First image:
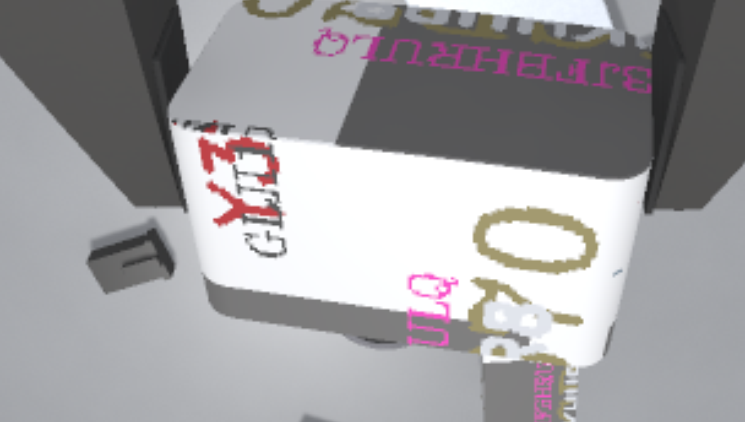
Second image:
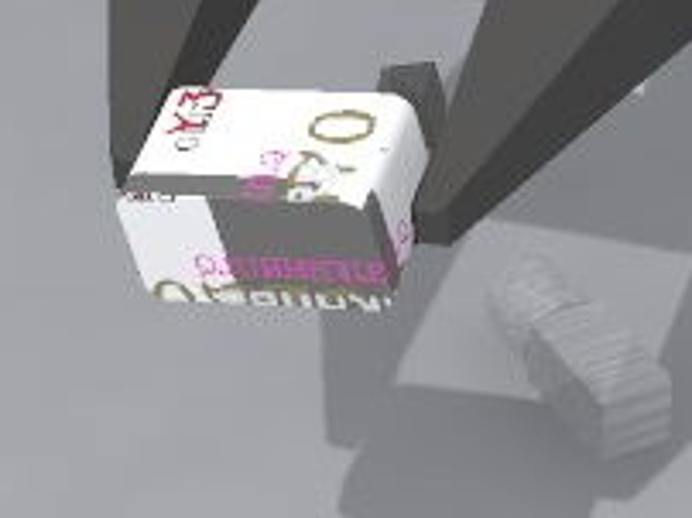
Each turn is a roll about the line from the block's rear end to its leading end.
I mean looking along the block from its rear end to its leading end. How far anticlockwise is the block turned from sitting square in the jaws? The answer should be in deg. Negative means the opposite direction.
-10
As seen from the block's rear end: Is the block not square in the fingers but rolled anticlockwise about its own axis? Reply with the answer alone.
no
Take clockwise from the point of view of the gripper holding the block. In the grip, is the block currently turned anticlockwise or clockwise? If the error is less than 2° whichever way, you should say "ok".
clockwise
